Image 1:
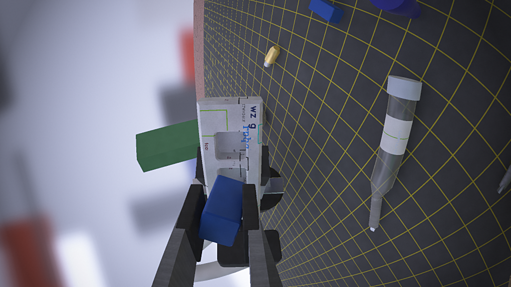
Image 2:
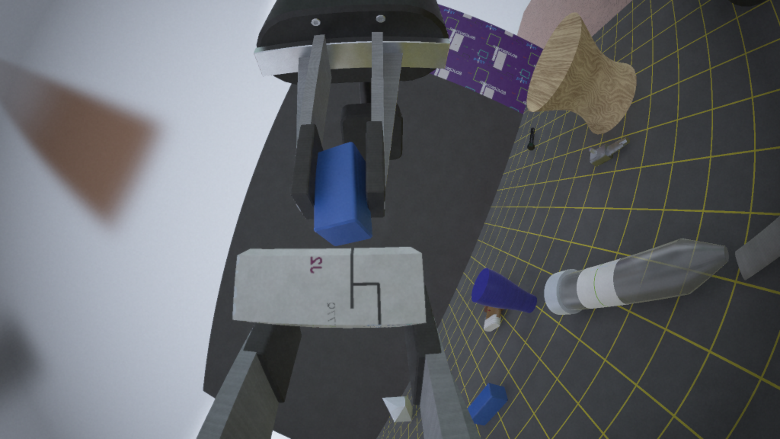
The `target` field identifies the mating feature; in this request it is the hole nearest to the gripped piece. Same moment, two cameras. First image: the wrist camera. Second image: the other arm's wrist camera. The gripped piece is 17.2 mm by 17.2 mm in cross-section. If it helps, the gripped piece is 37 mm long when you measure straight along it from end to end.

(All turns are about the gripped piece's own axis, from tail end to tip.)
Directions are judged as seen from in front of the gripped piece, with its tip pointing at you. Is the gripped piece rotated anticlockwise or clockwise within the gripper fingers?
anticlockwise
